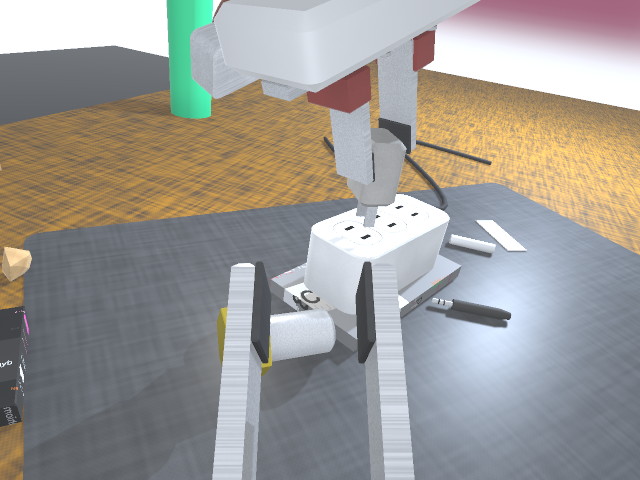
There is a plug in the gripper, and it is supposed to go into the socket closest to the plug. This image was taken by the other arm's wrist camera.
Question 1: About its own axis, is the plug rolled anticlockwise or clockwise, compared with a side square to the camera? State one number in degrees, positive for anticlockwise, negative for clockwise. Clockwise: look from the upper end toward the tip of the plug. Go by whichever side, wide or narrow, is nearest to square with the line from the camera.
25
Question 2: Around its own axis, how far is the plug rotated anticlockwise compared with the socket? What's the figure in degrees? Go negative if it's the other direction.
-32
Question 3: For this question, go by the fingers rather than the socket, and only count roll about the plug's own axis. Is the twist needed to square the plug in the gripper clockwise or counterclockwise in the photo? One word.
counterclockwise
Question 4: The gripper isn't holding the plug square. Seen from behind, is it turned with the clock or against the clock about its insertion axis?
It's turned with the clock.
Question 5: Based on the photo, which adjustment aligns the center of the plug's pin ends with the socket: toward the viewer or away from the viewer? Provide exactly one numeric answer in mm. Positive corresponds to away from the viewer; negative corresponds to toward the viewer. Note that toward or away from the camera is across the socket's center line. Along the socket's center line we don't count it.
1
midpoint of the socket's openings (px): [357, 232]
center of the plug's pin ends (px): [364, 221]
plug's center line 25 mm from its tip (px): [372, 182]
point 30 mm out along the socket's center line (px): [367, 186]
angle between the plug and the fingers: 16°
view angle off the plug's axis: 62°
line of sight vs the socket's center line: 63°
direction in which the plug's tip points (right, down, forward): [-0.10, 0.84, 0.54]
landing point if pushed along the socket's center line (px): [361, 234]
